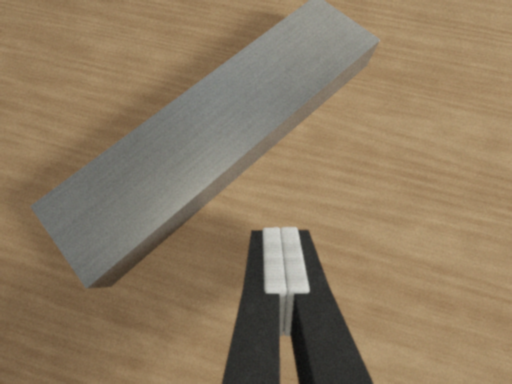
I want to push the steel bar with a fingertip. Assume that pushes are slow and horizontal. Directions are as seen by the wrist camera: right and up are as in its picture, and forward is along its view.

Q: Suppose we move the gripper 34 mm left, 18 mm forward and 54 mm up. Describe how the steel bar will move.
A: It slides, and turns clockwise by about 20° (seen from above).
